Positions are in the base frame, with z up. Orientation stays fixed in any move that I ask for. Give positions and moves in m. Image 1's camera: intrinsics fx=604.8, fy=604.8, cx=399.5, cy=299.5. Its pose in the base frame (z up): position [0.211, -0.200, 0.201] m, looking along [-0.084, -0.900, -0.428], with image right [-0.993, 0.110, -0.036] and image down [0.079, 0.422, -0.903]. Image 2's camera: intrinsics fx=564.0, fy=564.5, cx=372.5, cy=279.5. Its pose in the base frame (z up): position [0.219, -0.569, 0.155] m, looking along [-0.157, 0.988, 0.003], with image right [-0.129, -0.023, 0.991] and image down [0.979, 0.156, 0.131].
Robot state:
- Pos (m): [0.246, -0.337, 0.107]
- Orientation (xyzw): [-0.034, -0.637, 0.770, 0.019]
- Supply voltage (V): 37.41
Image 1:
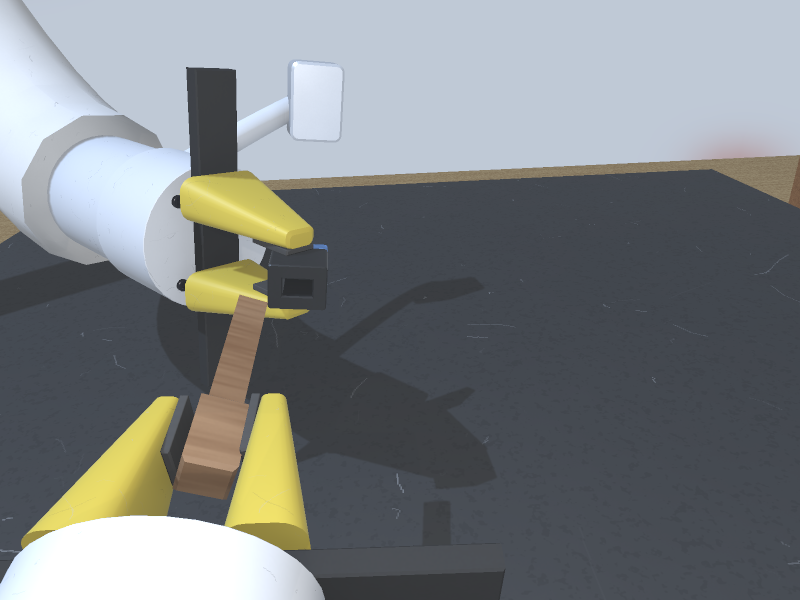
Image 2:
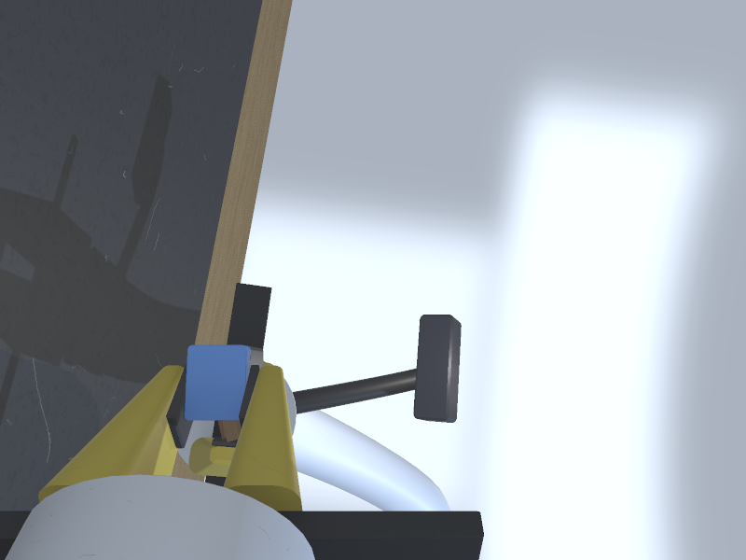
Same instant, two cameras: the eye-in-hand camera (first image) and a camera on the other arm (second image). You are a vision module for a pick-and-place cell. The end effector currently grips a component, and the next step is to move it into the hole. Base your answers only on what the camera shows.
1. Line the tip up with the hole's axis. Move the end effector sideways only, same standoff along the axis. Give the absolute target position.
[0.232, -0.337, 0.108]
